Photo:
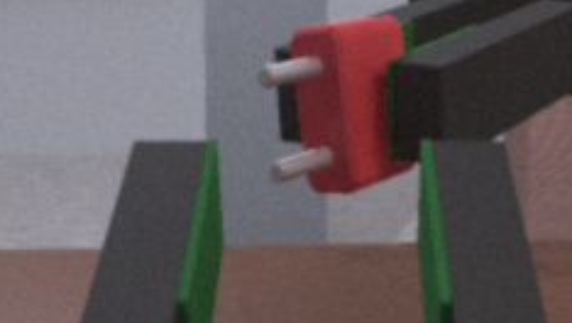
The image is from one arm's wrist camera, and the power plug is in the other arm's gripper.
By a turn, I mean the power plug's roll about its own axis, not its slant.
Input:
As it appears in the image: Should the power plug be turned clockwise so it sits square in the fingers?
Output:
Yes
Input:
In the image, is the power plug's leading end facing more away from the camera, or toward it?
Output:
Toward
